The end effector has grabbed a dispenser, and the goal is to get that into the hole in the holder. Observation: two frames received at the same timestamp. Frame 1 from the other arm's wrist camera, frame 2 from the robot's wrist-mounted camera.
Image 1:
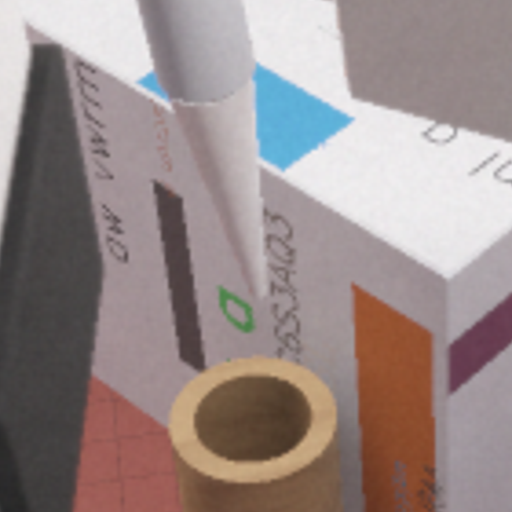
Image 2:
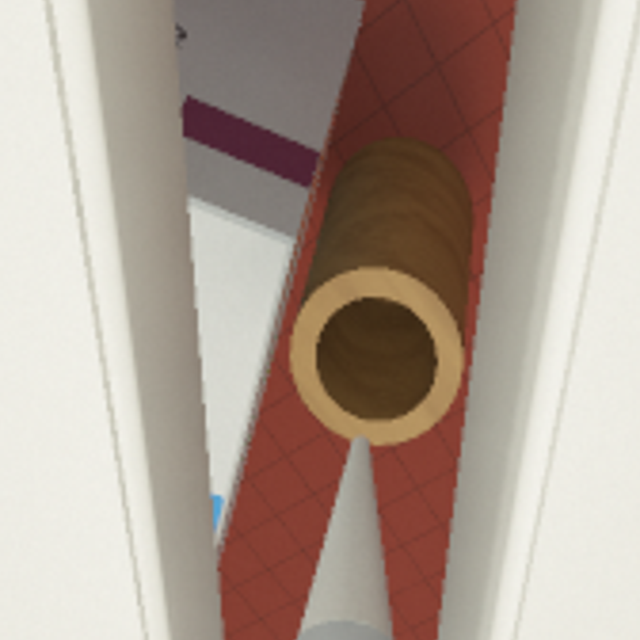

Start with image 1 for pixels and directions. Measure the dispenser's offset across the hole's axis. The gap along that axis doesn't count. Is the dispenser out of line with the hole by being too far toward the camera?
Yes

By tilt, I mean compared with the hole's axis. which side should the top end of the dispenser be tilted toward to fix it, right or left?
right

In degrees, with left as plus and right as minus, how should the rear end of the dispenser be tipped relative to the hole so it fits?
-5°

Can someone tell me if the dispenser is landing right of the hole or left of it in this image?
It's landing right of it.
